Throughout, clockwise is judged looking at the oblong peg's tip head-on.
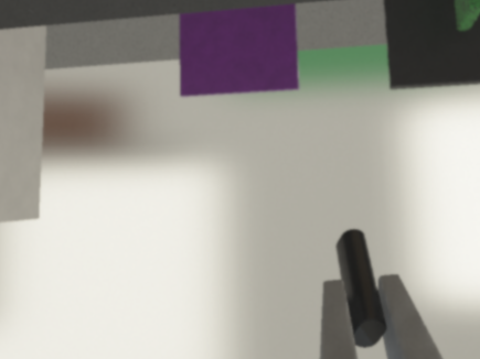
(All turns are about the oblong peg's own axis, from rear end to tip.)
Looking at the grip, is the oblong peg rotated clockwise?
no
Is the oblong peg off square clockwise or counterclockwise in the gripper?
counterclockwise
